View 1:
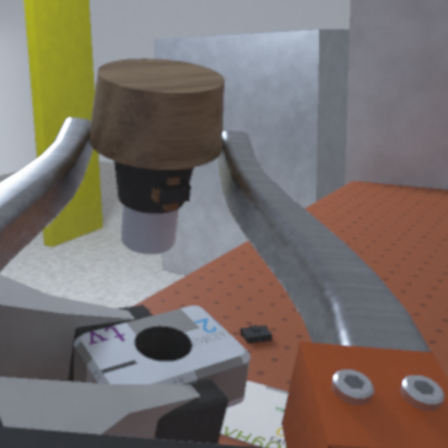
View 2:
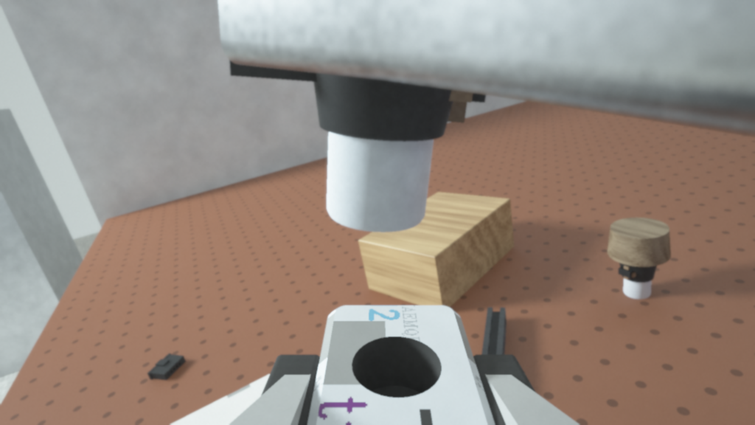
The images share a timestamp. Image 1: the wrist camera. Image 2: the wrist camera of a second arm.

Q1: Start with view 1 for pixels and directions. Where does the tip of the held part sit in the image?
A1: (147, 240)
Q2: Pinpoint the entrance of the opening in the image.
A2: (163, 343)
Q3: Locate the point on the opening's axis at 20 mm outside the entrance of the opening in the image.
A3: (167, 282)
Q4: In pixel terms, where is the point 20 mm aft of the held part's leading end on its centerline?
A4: (153, 173)
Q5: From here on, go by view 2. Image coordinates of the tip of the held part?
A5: (375, 213)
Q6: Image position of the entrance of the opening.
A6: (396, 364)
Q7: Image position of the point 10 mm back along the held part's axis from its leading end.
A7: (380, 148)
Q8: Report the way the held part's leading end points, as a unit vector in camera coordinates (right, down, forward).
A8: [-0.07, 0.93, 0.36]
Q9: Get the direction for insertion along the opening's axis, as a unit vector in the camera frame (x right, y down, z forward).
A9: [0.00, 0.94, 0.34]
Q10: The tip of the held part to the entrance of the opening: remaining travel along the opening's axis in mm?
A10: 32 mm
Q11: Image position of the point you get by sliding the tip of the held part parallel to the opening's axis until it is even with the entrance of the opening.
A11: (376, 382)
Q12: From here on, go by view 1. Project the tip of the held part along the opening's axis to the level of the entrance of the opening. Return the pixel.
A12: (142, 339)
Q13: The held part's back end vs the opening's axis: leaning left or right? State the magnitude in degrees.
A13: 1 degree right
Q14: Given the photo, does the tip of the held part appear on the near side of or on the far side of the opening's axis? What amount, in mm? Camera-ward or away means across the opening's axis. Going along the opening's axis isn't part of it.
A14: 1 mm to the far side
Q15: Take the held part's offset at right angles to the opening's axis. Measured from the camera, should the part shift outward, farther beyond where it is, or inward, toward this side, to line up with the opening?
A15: Inward
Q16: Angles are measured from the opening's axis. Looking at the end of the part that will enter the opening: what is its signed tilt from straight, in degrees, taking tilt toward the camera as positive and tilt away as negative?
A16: -4°
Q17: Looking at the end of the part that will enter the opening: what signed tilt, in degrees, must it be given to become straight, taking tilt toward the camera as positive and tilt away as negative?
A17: 4°
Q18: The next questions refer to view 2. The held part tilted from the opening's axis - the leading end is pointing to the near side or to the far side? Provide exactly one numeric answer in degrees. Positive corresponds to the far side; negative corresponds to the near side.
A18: 1
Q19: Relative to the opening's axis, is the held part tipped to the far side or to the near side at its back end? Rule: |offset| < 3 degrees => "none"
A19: none
